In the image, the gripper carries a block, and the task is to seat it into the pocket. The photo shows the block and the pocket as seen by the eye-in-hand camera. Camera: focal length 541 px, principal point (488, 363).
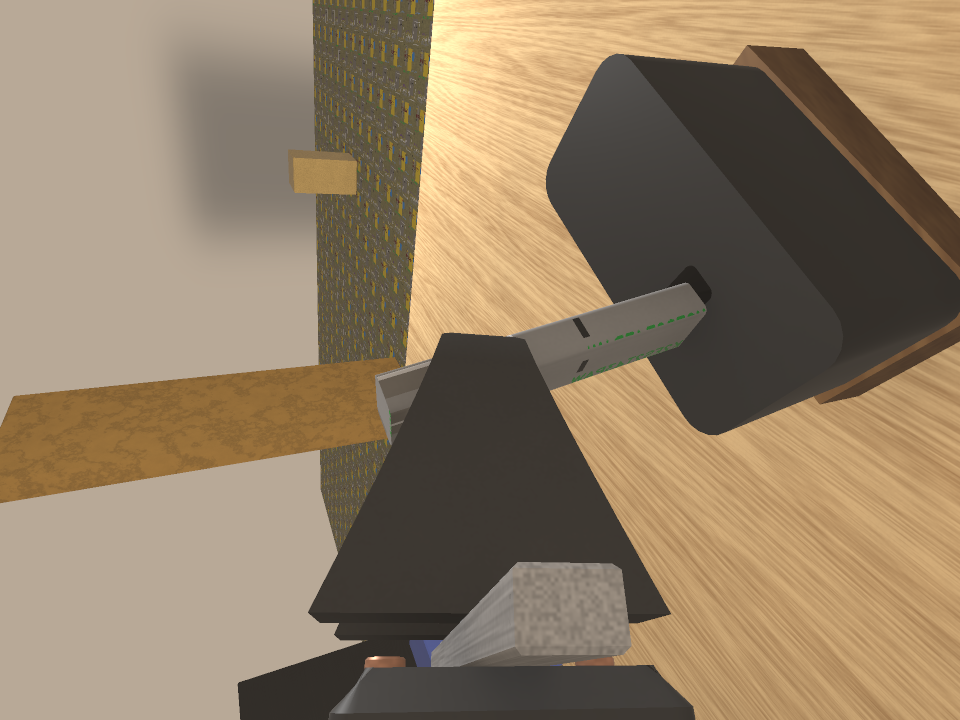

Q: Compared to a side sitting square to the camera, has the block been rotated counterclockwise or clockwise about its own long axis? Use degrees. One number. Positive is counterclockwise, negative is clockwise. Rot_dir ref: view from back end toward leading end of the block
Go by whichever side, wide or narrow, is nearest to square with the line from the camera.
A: 25

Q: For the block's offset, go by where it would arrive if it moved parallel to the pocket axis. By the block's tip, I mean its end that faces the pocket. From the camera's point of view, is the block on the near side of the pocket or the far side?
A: The near side.

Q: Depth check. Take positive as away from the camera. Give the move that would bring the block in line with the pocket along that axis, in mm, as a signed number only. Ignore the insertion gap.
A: +1.6

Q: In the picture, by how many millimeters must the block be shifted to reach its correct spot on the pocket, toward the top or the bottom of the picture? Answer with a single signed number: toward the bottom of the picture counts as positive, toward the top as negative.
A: -3.5 mm

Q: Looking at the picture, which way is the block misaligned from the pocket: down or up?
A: Down

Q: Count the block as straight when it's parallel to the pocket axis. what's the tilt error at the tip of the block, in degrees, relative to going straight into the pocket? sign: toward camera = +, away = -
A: +10°

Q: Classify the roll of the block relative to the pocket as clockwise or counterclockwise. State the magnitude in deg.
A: Counterclockwise, 3°

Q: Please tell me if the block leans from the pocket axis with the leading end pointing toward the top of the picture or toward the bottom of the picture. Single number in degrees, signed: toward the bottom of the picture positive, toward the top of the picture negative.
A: -4
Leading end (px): (681, 315)
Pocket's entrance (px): (680, 300)
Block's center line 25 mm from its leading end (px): (589, 345)
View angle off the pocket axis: 41°
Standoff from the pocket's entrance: 2.6 mm
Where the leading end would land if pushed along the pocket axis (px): (689, 313)
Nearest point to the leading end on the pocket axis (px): (672, 302)
